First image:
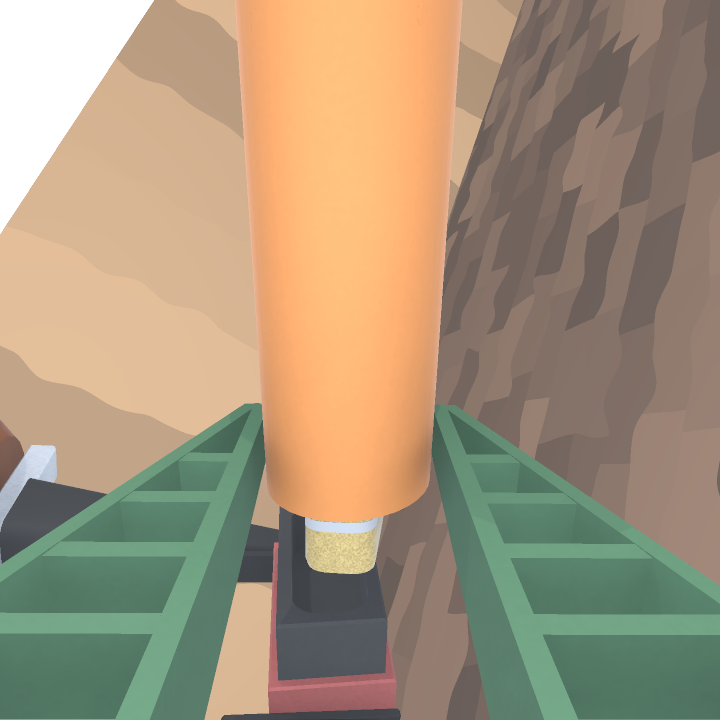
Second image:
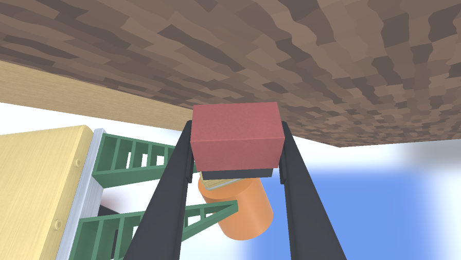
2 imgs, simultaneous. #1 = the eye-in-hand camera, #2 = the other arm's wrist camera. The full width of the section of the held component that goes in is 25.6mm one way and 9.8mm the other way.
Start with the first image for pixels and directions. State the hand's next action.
Tilt the held component's rear end 12 deg nearer to the camera, pivoting on its tip. Twist it 12 deg anticlockwise, as seen from its rear end. Shift the held component 3.8 mm to the left and 7.0 mm further from the camera. Then slide it straight in.
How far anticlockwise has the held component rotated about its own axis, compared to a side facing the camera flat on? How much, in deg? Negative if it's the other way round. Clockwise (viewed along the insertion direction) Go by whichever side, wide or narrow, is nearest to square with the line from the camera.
-7
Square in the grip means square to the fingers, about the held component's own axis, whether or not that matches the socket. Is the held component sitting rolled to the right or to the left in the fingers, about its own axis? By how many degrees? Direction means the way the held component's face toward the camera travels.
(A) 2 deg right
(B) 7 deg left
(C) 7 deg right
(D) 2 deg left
B
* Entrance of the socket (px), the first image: (326, 552)
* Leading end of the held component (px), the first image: (349, 533)
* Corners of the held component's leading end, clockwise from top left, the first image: (331, 501), (385, 504), (372, 575), (304, 571)
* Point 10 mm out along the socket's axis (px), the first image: (326, 502)
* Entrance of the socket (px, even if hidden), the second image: (236, 164)
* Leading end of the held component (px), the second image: (222, 168)
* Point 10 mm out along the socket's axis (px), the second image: (236, 174)
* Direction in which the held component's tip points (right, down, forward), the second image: [-0.21, -0.63, -0.75]
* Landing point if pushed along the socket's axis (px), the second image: (221, 159)
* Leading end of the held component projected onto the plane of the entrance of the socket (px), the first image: (349, 580)
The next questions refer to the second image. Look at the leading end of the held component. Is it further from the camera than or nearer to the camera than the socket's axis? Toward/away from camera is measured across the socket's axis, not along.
Further
